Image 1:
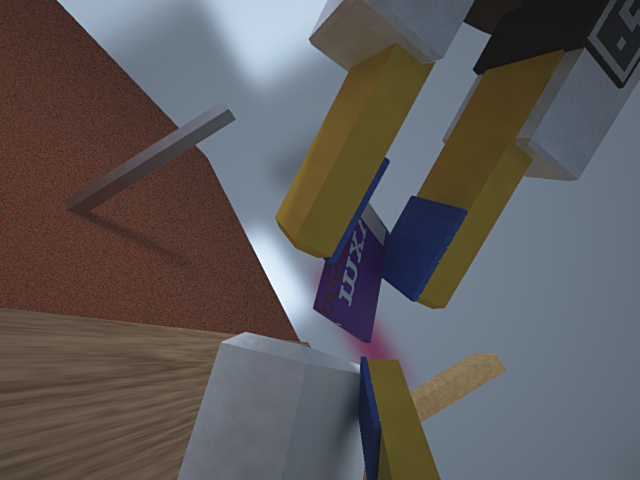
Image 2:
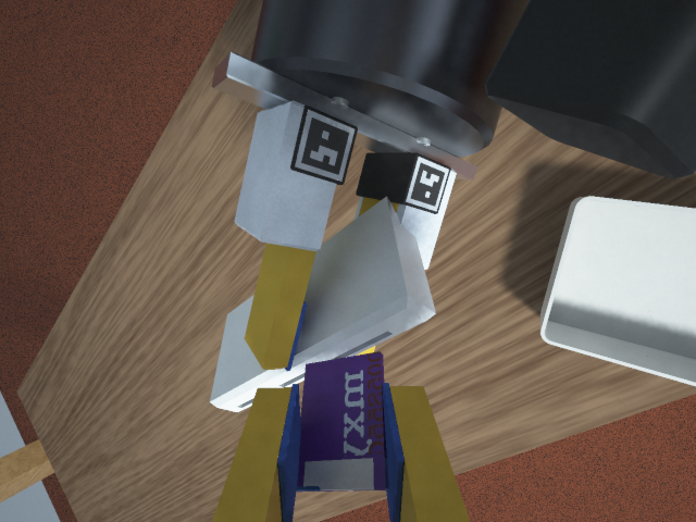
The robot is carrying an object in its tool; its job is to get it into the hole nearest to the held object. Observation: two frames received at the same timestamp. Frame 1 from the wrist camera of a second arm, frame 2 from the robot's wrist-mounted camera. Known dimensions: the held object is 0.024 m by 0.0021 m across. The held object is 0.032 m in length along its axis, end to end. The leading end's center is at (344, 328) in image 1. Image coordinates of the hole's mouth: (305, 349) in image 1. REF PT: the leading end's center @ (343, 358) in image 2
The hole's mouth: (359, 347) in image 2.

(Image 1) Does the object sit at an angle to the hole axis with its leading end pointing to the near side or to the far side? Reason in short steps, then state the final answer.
Leading end at (344, 328)
30 mm back along its center line: (368, 215)
If it were straight, that would be at (367, 208)
The difference has a component of 5.4 px to the far side
At about 1.78 px/mm, that's 5.4 / 1.78 = 3.0 mm
Its tail end leans asin(3.0 / 30) = 6° that way, so its leading end points to the near side
So: near side

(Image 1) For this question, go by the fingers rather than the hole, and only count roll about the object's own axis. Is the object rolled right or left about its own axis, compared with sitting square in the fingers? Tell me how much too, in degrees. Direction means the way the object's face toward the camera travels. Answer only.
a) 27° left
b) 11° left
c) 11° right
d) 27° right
d

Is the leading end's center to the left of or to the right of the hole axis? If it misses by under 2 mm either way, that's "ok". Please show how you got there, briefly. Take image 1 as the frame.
Leading end at (344, 328), hole at (305, 349)
Gap along the axis ≈ 6.2 mm
Pushed straight in, it lands at (339, 357)
Its miss has a component of 34.8 px right
Scale that way ≈ 4.61 px/mm
Offset = 34.8 / 4.61 = 7.5 mm
So: right

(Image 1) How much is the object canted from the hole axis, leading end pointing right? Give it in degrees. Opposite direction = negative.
-2

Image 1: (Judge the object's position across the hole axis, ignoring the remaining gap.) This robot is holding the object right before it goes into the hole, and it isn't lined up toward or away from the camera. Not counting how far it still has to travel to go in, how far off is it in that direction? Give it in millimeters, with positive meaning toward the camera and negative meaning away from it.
+1.8 mm

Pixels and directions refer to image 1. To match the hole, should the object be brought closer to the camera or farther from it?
Farther

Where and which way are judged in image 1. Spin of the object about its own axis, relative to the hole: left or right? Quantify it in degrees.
left, 17°
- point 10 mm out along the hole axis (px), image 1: (315, 305)
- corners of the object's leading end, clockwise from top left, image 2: (305, 363), (380, 350), (383, 353), (309, 366)
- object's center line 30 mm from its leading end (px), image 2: (339, 480)
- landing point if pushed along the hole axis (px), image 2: (342, 339)

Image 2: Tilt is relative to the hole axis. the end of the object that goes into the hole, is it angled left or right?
right

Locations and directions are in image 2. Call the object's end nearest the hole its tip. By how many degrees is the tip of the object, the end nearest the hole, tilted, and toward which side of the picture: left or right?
5° to the right
